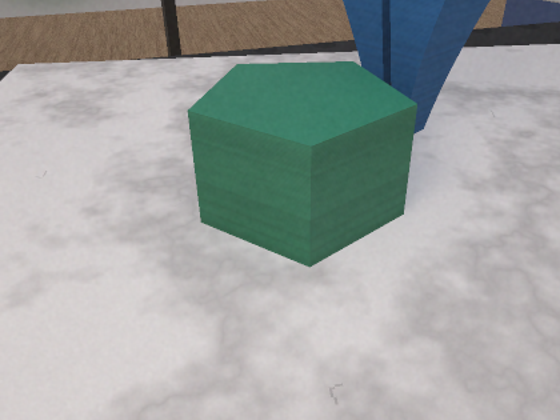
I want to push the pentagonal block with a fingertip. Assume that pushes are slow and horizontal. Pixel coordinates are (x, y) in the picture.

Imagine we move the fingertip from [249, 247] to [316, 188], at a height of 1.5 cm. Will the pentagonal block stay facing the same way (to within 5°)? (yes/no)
no
